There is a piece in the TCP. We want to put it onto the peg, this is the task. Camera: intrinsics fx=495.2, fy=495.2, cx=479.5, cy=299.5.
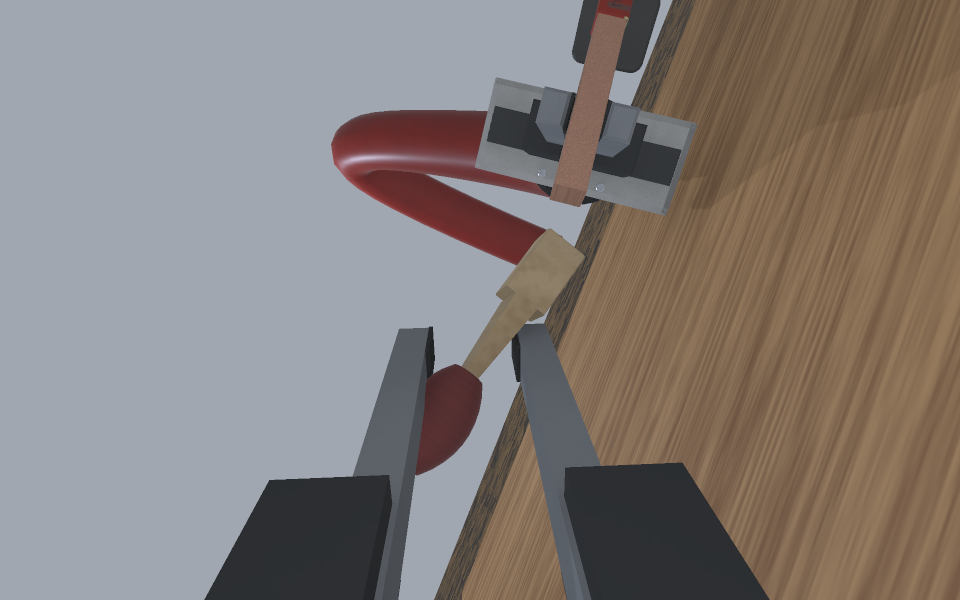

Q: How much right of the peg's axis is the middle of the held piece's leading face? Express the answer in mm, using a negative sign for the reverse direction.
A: +1.5

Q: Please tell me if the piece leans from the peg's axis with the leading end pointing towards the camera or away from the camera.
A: away

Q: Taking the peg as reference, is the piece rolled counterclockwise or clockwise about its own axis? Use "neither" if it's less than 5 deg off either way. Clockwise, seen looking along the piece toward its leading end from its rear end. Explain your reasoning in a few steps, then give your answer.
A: Across its leading end, its midline runs from (542, 234) to (577, 262)
Matched to the peg, that would run from (540, 236) to (578, 260)
So it's rolled about 12° clockwise
Answer: clockwise

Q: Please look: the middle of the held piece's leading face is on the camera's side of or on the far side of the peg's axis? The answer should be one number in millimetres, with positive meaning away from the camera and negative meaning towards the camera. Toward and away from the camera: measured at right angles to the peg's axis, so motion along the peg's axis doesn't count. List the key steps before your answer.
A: Leading end at (559, 248), peg at (567, 195)
Gap along the axis ≈ 13.7 mm
Pushed straight on, it lands at (568, 210)
Its miss has a component of 14.3 px away from the camera
Scale that way ≈ 1.61 px/mm
Offset = 14.3 / 1.61 = 8.9 mm
Answer: +8.9

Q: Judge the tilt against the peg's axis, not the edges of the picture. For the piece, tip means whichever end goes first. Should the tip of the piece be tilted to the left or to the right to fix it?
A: The tip should be tilted to the left.

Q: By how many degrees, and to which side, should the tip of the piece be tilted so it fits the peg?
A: 20° to the left

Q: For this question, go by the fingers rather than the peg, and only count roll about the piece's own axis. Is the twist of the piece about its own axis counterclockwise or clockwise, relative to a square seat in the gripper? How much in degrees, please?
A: 14 deg clockwise
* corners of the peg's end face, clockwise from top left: (554, 183), (587, 191), (579, 207), (549, 199)
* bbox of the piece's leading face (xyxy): [534, 226, 586, 267]
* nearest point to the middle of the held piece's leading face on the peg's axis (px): (557, 235)
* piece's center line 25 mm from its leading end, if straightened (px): (541, 322)
